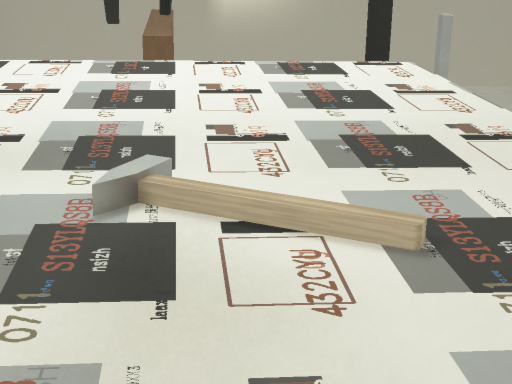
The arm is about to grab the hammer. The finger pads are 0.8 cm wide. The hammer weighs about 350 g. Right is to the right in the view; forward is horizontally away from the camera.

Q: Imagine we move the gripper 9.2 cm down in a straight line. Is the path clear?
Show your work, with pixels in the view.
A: Path of the gripper's tip: [140, 19] to [143, 134]
Height above the table: 13.1 cm to 3.9 cm
Nothing is in the way.
Answer: Yes
